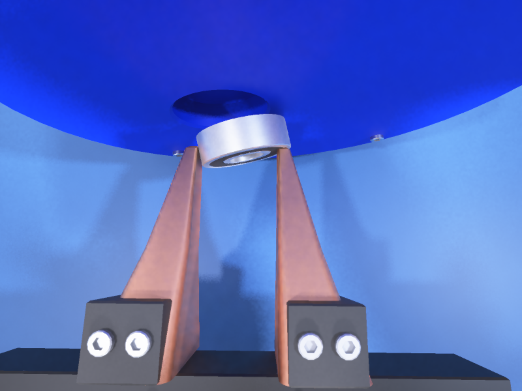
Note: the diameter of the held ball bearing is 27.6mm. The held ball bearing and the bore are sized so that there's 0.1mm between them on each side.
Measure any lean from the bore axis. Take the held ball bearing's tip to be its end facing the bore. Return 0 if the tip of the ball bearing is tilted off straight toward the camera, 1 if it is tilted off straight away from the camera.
0

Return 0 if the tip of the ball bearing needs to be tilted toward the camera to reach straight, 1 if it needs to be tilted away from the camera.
1

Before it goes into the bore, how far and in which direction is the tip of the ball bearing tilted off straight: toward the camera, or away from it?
6° toward the camera

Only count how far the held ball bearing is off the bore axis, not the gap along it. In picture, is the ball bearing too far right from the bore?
Yes

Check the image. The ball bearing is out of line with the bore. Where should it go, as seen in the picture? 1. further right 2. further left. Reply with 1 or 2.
2

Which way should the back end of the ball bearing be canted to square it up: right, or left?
It should be canted left.

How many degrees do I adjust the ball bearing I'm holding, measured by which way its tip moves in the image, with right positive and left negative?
9°

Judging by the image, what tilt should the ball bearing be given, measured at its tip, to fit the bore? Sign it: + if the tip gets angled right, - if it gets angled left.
9°

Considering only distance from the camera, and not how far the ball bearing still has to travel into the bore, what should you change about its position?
Move it closer to the camera
